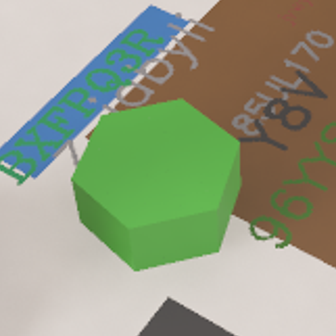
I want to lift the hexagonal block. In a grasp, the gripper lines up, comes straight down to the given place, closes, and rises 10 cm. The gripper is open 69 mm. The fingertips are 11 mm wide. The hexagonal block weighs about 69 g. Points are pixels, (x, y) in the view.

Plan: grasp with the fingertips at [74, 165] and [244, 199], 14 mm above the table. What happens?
It's held firmly, and lifts cleanly.
